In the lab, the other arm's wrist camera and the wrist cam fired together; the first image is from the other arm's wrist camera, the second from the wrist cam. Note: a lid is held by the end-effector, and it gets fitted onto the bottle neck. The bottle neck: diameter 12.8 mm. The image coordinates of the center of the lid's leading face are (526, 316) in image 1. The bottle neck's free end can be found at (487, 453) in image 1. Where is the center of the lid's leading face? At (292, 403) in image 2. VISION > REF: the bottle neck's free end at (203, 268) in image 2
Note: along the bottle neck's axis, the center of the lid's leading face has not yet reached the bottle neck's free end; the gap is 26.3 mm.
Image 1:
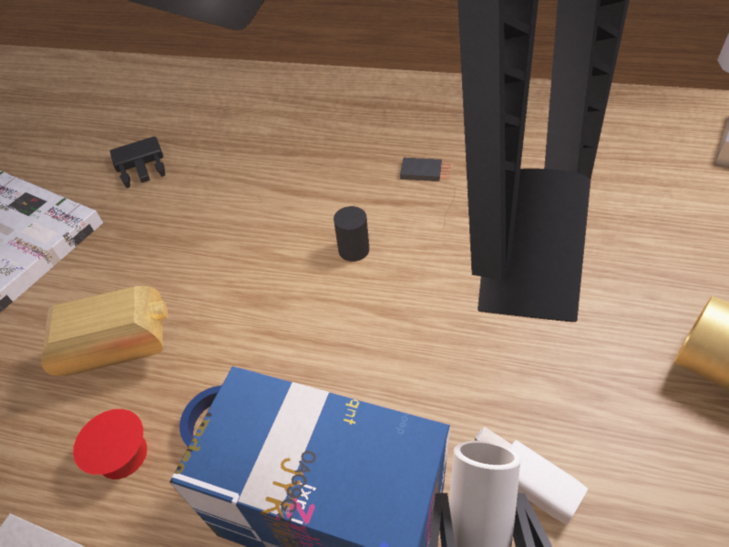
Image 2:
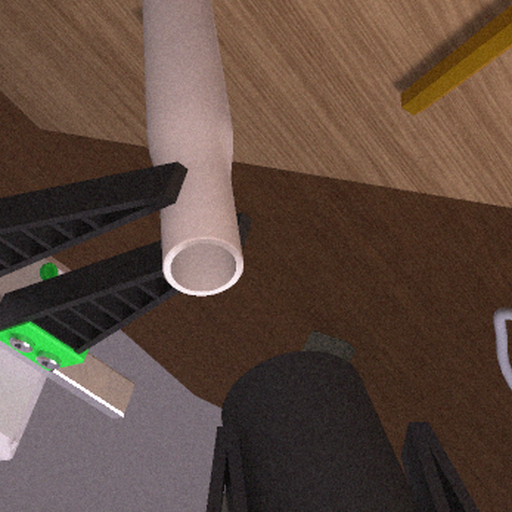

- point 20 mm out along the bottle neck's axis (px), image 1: (497, 353)
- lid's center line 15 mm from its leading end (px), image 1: (533, 243)
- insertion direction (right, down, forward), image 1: [-0.07, 0.99, 0.10]
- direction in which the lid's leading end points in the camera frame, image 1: [-0.11, 0.99, -0.03]
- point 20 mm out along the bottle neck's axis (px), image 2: (213, 370)
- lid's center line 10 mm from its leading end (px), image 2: (314, 466)
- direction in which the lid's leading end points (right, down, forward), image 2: [-0.14, -0.46, 0.87]
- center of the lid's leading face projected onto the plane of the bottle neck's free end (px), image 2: (266, 263)
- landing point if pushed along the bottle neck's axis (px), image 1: (513, 441)
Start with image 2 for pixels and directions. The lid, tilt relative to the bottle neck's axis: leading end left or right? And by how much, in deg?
left, 7 degrees
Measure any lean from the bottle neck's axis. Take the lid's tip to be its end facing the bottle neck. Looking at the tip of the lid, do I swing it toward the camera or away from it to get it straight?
Toward
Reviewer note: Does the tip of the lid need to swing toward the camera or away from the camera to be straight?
The tip needs to swing 3° toward the camera.
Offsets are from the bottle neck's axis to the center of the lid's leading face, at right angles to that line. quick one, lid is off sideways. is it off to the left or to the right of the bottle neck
to the right
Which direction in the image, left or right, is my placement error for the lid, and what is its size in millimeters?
Right, 10.0 mm
